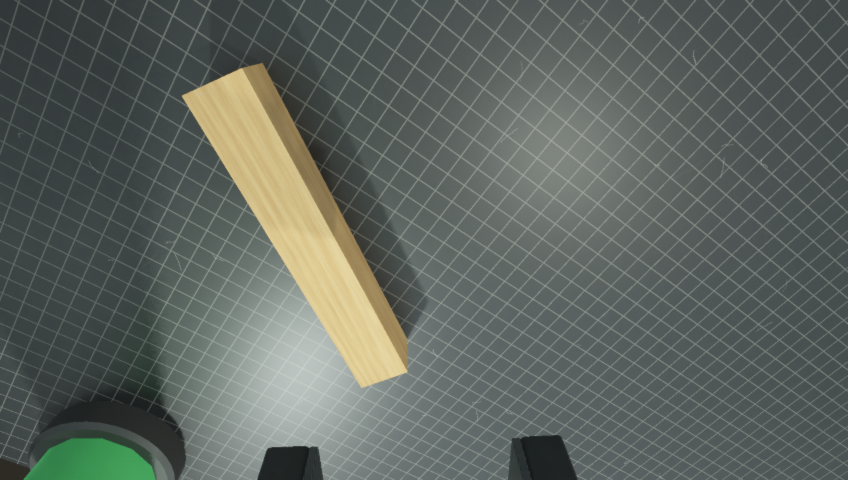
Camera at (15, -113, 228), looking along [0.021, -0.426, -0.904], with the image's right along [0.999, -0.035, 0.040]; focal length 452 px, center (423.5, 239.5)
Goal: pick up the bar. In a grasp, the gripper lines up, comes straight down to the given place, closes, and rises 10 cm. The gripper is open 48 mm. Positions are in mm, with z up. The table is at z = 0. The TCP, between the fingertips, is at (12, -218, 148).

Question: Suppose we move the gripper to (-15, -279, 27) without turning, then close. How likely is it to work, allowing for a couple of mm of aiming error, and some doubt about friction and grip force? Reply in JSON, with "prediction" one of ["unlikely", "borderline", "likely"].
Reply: {"prediction": "borderline"}

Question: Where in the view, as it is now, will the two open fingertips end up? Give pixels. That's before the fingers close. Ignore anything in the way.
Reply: (323, 359) and (409, 356)

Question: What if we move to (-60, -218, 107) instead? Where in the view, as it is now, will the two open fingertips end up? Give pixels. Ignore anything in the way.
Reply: (127, 381) and (272, 375)

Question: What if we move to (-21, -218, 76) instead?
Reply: (268, 320) and (388, 316)

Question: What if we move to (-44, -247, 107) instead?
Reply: (196, 439) and (328, 434)
